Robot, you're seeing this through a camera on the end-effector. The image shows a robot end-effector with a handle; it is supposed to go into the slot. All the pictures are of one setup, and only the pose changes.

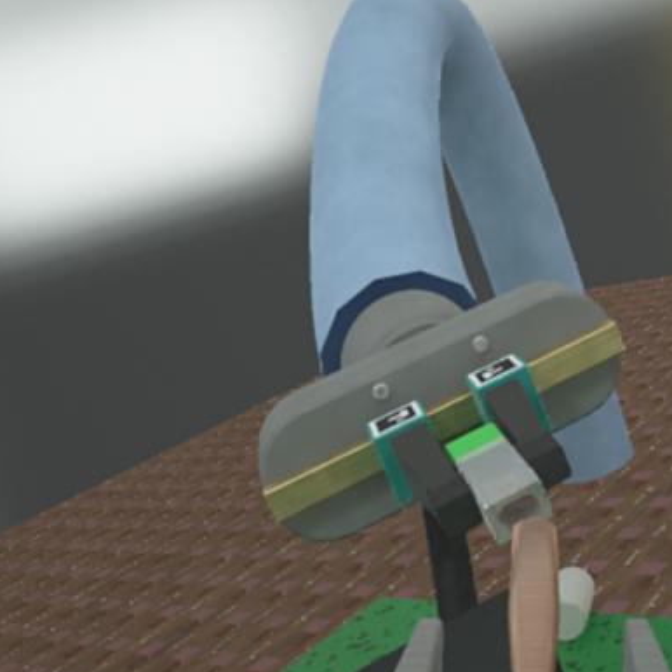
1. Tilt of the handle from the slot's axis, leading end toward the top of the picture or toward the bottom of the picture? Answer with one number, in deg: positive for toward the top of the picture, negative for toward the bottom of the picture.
1
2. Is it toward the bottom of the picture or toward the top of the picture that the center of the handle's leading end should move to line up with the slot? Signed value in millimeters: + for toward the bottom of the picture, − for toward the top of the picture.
4
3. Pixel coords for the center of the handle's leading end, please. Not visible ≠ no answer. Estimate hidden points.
[535, 525]

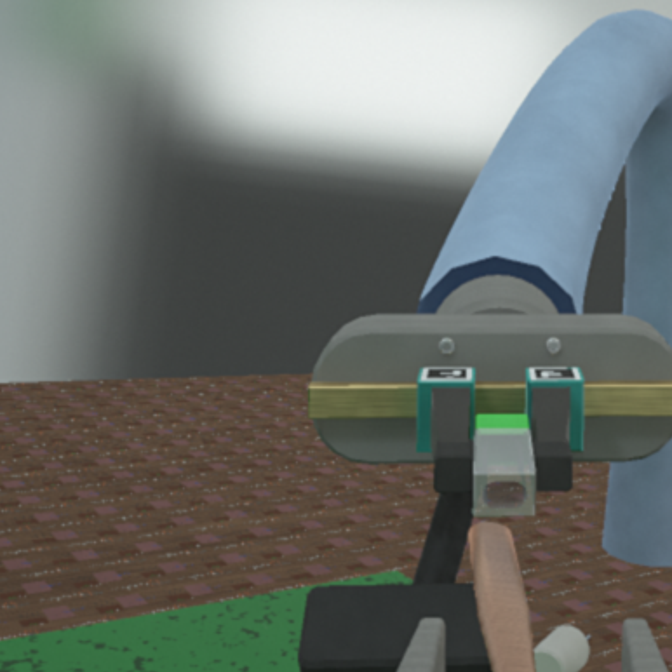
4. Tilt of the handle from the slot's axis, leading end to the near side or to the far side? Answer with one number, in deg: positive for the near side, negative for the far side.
0
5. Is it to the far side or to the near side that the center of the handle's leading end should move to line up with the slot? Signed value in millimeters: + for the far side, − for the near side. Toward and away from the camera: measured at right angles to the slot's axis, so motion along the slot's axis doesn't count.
0
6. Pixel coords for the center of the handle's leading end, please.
[488, 529]

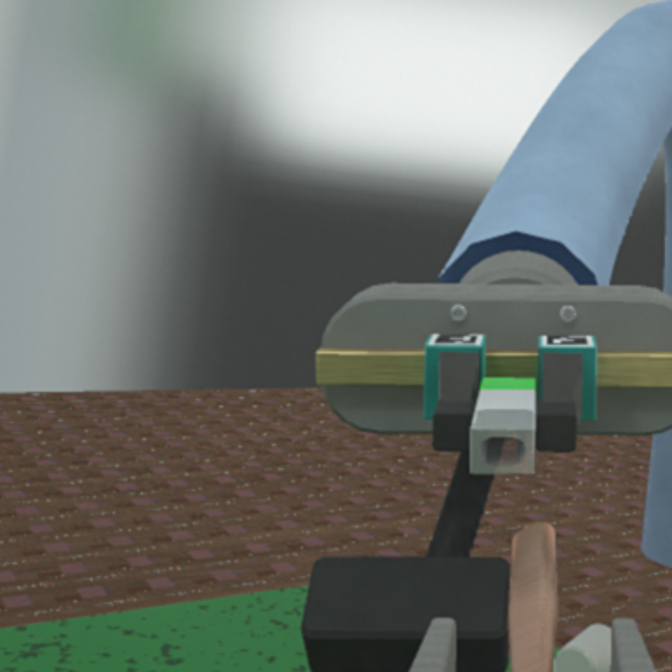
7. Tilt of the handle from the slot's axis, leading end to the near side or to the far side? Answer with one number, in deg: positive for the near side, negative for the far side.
0
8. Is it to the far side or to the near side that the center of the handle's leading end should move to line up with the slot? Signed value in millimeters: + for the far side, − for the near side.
-15
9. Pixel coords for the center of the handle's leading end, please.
[534, 531]

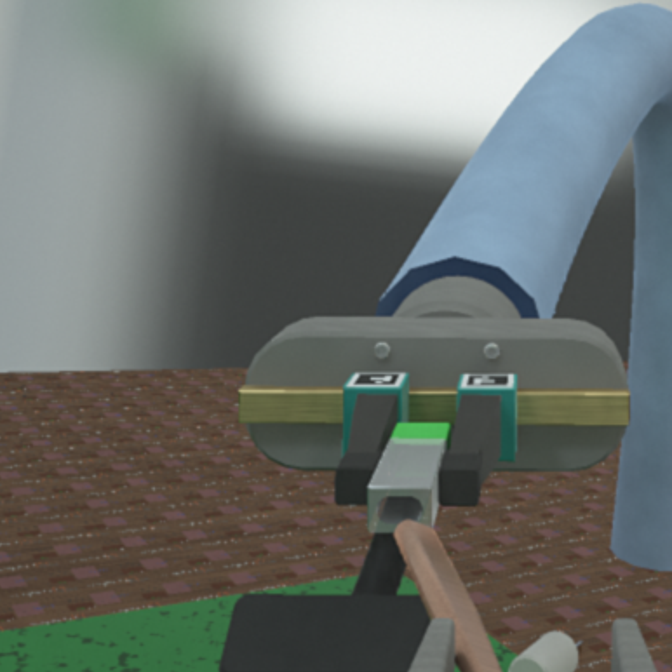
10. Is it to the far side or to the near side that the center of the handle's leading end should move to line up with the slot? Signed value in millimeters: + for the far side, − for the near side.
2
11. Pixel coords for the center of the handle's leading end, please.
[412, 528]

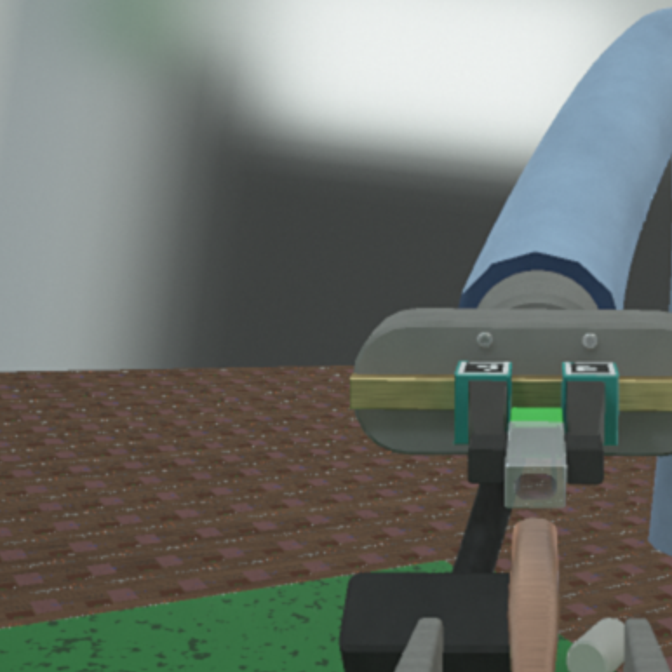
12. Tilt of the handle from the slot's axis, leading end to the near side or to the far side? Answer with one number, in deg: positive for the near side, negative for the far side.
0
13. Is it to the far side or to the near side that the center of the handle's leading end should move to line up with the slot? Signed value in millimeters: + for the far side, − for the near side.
0
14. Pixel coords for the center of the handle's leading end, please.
[535, 525]

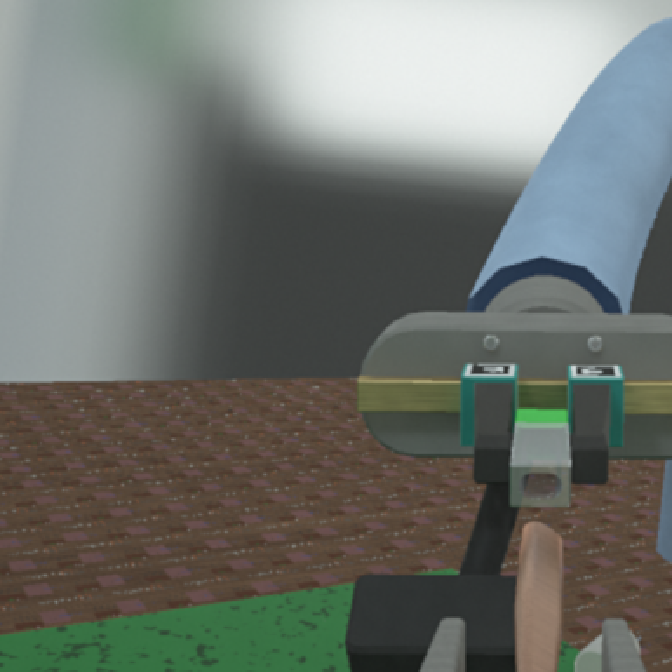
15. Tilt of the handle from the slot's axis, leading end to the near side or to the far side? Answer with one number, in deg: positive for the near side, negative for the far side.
-1
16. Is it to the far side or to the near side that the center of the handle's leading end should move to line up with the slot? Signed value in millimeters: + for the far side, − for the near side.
-1
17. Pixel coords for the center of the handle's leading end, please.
[542, 532]

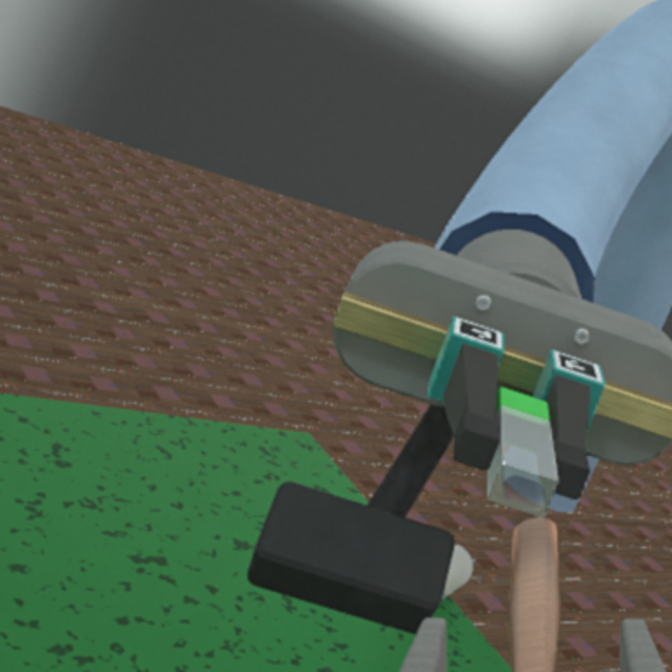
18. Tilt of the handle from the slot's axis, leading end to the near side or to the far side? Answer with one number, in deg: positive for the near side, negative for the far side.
-6
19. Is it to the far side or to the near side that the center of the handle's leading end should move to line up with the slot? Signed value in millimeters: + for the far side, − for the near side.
4
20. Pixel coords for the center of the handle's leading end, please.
[535, 525]

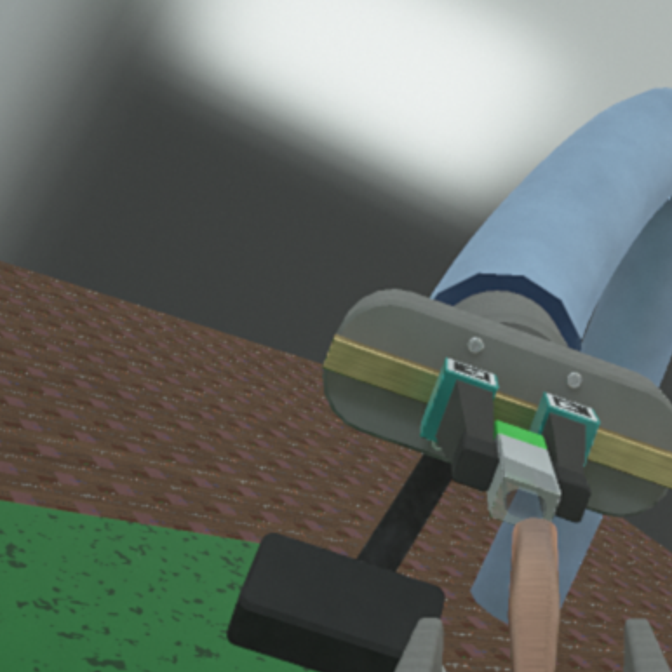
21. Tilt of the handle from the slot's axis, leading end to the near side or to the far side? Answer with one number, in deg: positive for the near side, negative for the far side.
0
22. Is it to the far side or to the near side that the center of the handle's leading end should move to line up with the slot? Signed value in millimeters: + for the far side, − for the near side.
2
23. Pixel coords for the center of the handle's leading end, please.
[535, 525]
